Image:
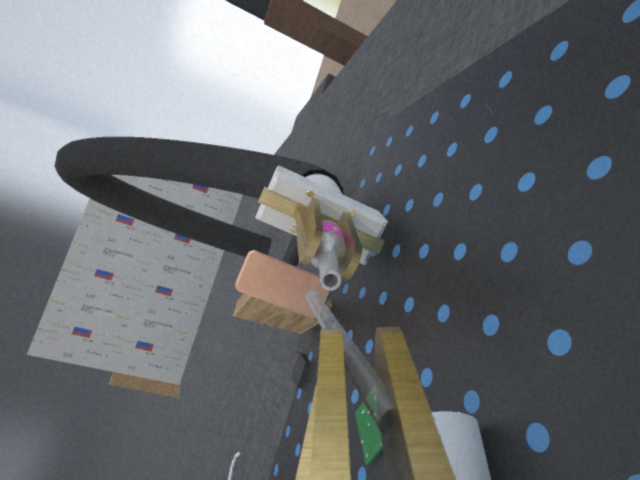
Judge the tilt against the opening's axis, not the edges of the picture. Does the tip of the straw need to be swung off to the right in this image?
Yes.
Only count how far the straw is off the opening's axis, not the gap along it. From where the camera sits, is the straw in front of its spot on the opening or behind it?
in front
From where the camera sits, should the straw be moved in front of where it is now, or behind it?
behind
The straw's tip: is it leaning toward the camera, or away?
away
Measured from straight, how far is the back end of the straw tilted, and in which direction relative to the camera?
11°, toward the camera
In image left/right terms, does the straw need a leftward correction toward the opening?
No
